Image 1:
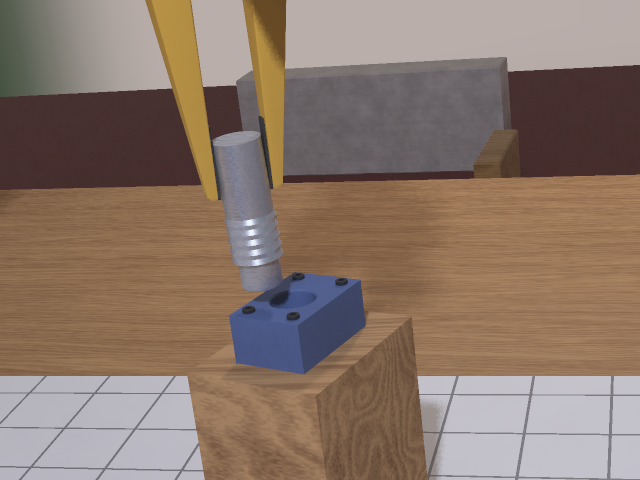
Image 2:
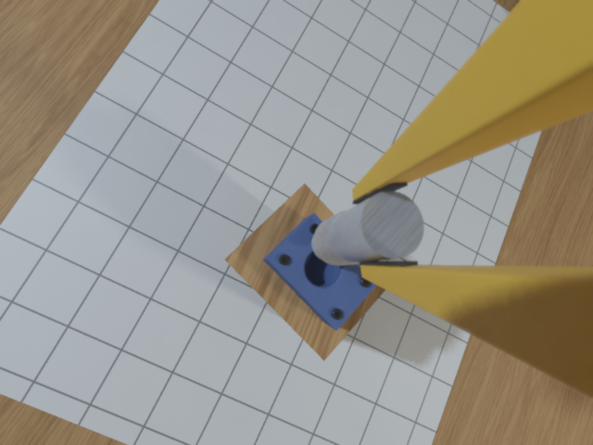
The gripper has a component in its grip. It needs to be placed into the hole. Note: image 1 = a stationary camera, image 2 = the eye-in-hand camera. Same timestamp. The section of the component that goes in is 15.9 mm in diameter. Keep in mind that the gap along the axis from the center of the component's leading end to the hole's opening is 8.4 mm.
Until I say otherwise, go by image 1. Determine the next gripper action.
Tilt the component's tail end 2° right, pivoting on its tip. Move the component 10.6 mm right and 1.8 mm away from the camera. Then guide it straight in.
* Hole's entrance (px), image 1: x=292, y=298
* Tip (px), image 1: x=262, y=284
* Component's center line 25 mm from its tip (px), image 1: x=251, y=223
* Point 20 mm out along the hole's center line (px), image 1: x=286, y=250
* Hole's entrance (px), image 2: x=323, y=267
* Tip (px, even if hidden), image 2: x=328, y=243
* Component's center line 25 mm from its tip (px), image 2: x=348, y=237
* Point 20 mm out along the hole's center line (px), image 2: x=337, y=268
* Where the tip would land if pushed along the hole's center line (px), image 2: x=323, y=244
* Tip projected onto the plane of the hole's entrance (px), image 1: x=265, y=304
